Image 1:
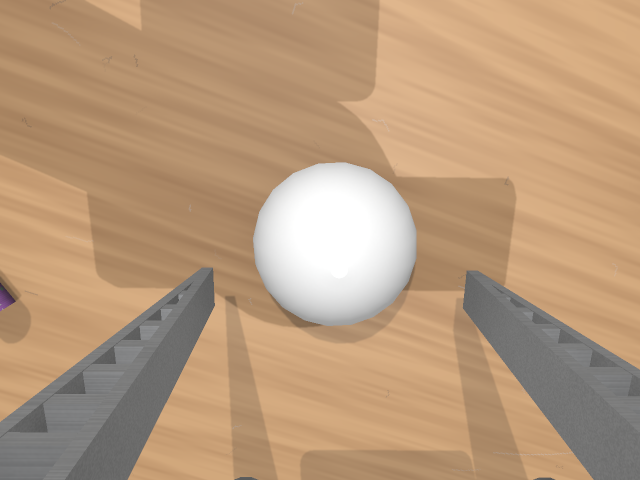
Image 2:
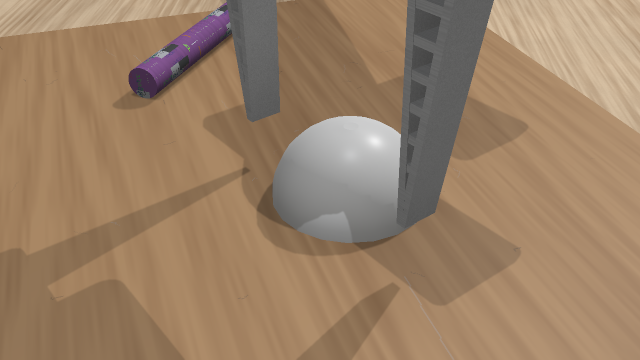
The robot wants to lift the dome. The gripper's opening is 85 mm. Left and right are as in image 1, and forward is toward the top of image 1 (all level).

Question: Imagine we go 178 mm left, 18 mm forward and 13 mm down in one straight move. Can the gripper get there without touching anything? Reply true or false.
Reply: false
